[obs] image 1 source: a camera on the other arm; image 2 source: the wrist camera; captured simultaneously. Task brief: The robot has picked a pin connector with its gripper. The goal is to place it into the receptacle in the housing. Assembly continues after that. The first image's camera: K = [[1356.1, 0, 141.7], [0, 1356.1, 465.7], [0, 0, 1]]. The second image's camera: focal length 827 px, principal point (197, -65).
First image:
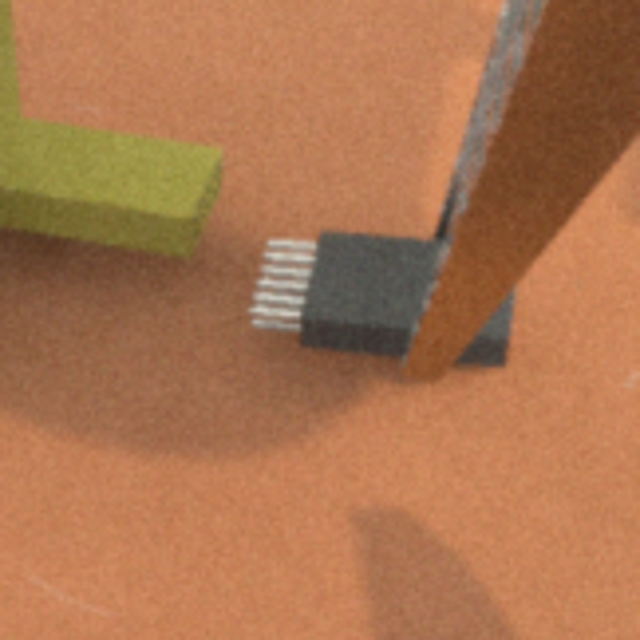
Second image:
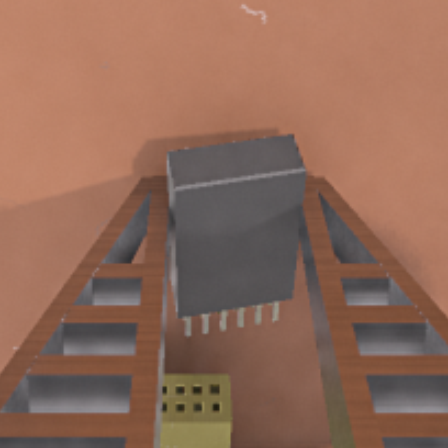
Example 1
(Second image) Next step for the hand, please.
Tilt the pin connector's back end 4° further from the camera, pivoting on its tip. Turn it 9° clockwise, as seen from its back end. Move the pin connector 7.9 mm to the left and 6.4 mm nearer to the camera. Then slide it straight in.
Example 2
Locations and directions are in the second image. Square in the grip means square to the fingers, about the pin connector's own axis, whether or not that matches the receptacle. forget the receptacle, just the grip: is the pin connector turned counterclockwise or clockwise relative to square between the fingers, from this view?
counterclockwise
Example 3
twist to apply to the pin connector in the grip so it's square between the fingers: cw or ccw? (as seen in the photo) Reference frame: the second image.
cw
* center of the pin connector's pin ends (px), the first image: (261, 283)
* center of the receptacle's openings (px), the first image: (207, 202)
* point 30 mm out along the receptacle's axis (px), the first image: (419, 237)
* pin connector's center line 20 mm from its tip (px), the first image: (406, 297)
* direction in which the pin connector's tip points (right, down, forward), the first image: [-0.96, -0.13, 0.24]
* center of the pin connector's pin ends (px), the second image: (229, 318)
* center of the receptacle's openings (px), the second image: (171, 398)
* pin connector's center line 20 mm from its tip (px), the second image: (233, 231)
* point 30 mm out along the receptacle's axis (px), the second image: (174, 258)
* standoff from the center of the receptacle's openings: 10.1 mm
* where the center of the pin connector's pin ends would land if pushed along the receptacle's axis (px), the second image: (226, 360)
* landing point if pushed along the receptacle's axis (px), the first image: (191, 271)
